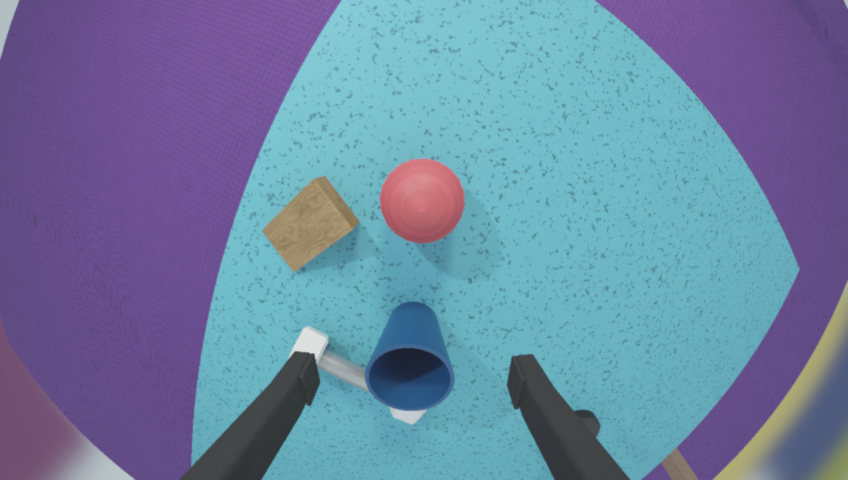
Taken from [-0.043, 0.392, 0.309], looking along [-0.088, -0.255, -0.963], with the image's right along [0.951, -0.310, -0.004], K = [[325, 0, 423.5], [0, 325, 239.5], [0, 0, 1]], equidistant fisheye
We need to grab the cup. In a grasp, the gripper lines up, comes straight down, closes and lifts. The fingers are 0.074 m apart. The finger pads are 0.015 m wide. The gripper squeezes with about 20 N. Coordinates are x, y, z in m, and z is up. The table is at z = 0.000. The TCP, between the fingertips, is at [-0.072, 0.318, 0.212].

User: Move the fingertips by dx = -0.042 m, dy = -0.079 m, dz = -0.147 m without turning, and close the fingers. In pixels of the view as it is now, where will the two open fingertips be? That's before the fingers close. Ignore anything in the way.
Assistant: [361, 345] and [443, 347]

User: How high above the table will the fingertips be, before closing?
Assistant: 0.065 m

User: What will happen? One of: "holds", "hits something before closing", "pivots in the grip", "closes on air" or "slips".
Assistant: hits something before closing
